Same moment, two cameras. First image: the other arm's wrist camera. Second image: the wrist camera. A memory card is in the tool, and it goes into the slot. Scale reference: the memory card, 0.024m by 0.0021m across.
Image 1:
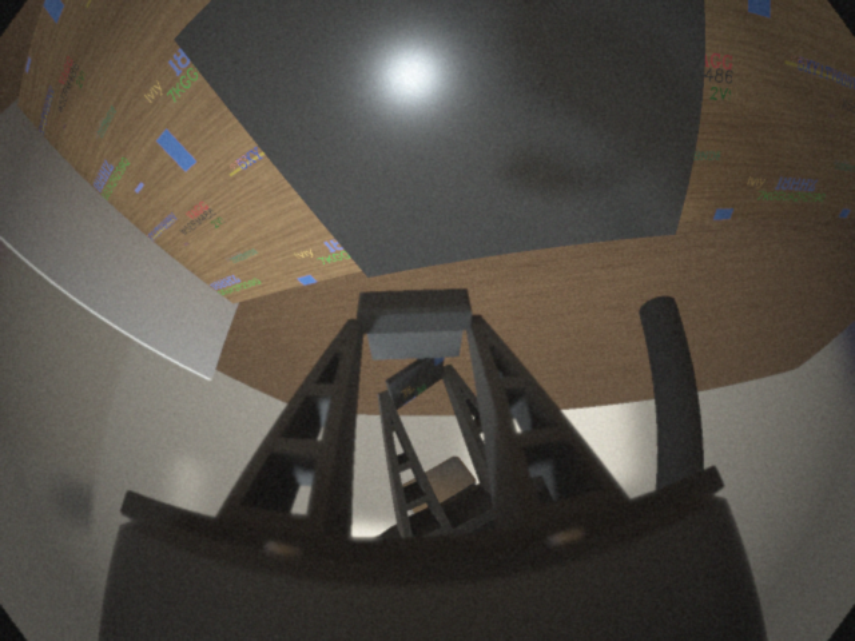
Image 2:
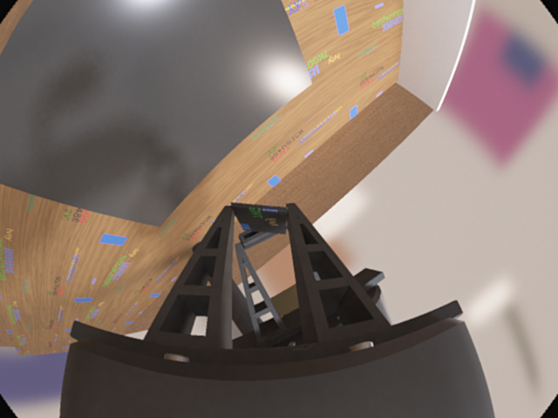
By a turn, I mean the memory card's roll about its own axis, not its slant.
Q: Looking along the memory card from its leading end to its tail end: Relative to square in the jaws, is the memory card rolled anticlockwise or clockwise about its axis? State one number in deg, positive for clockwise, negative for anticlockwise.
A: -10
